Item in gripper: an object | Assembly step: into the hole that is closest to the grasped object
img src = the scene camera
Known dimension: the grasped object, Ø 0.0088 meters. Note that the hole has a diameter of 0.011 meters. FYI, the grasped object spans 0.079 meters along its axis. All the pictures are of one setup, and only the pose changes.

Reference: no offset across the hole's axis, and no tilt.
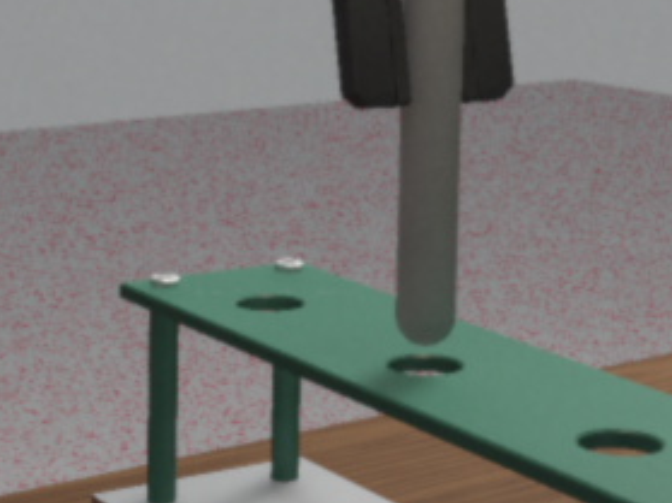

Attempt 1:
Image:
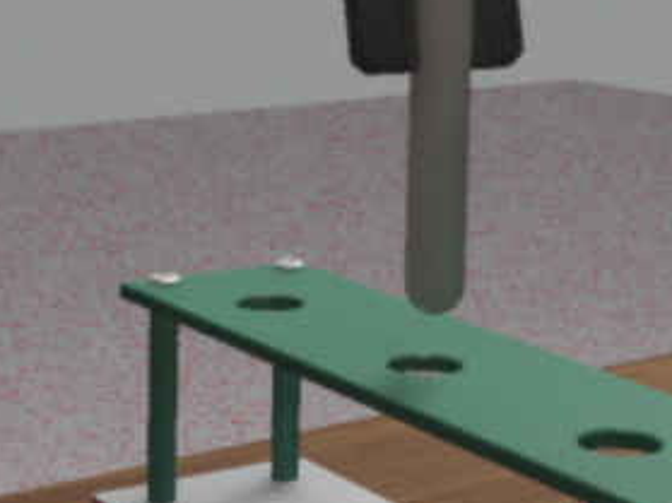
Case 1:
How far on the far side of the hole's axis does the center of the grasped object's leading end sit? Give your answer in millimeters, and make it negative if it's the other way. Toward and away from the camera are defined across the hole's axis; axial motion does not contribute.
-2.2

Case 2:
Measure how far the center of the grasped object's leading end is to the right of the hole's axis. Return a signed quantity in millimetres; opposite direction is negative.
1.2

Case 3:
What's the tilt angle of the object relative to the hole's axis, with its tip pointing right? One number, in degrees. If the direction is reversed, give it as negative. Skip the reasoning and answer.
0
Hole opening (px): [424, 364]

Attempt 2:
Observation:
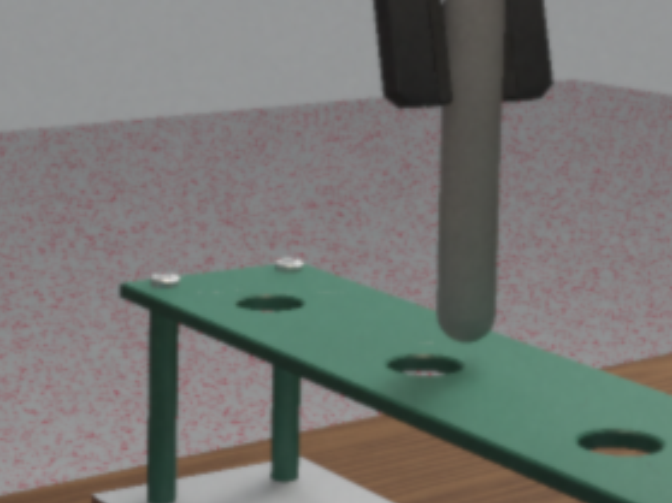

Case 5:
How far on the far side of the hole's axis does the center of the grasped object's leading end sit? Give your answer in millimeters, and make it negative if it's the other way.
3.2

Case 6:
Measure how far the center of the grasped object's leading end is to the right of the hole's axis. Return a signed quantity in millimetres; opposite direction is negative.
5.8

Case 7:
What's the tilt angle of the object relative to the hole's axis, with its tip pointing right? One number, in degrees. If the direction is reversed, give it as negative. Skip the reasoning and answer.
0
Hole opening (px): [424, 364]
